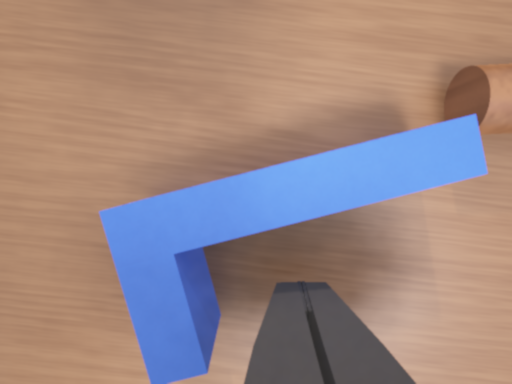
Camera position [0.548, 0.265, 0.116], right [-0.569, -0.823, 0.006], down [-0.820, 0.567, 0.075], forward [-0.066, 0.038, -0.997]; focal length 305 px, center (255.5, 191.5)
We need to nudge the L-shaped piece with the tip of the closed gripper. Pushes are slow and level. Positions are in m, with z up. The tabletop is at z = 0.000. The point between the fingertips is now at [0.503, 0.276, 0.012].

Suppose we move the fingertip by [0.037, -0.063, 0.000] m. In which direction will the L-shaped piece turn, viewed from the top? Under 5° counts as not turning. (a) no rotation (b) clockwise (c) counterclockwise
c

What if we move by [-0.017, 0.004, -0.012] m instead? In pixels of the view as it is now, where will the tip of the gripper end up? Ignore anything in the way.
[312, 320]

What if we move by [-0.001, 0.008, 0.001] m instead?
[282, 309]

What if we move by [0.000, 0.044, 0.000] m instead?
[198, 361]
